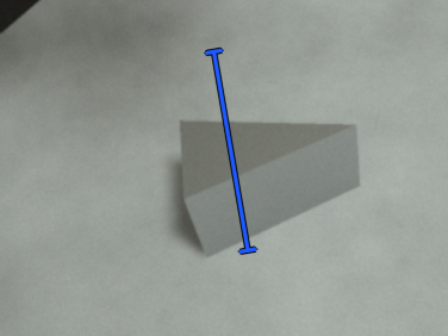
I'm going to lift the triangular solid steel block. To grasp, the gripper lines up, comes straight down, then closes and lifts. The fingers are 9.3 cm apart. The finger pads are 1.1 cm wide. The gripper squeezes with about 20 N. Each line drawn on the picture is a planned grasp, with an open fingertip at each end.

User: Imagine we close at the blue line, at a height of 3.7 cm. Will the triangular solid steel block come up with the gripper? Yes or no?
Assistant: No
